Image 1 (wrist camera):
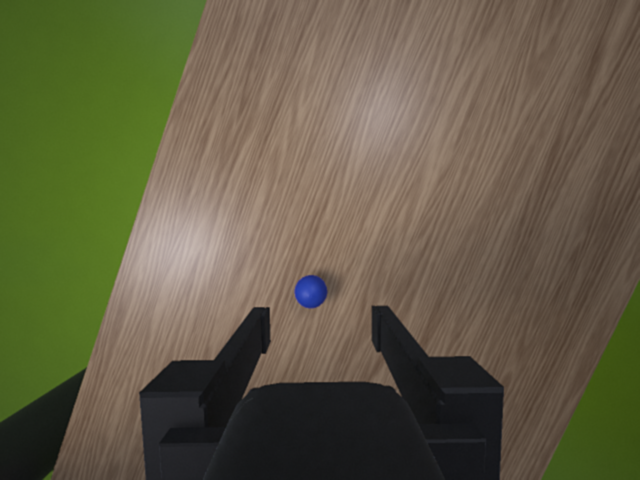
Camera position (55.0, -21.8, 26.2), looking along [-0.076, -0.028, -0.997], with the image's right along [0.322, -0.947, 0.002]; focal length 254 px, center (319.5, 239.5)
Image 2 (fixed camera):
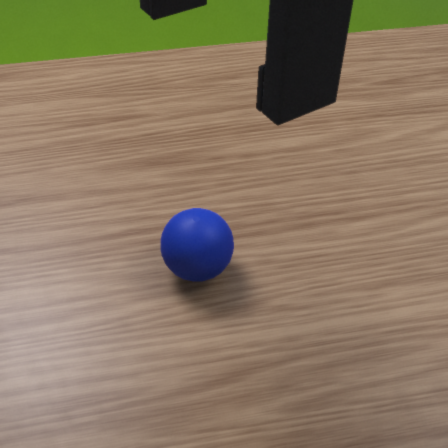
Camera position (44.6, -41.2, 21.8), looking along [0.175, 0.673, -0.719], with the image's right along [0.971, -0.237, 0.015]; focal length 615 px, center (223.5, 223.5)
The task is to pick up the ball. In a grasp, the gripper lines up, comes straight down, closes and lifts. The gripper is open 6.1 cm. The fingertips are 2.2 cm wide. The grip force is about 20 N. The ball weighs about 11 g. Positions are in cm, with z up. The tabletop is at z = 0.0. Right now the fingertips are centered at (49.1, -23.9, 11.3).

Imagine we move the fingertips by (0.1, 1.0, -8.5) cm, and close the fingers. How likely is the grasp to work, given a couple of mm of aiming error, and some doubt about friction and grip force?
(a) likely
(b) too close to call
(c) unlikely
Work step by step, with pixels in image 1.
Open fingertips: (278, 282) and (343, 281)
Their height above the table: 2.9 cm
Way in: clear.
The fingers overlap it by 0.4 cm from their tips.
They meet a corner or a slope.
That's too steep for friction to hold.
Answer: c
